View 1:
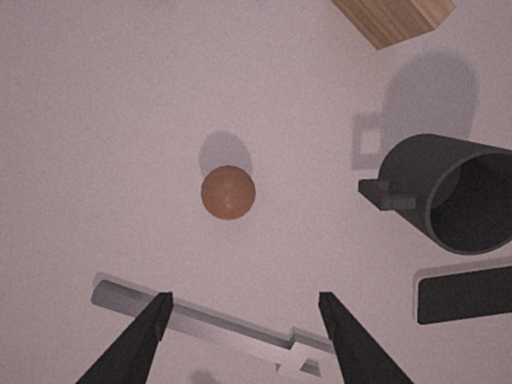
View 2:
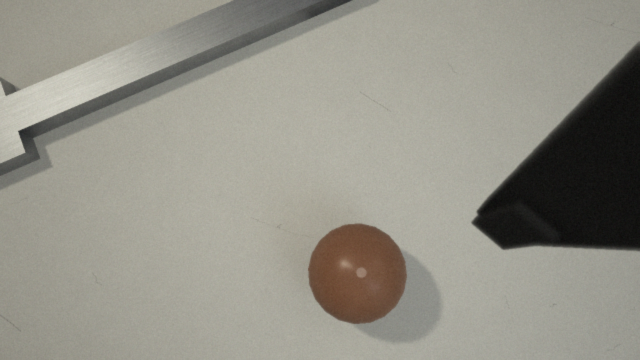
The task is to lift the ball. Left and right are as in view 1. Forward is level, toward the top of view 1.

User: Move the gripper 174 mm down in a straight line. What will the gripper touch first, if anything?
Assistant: The ball
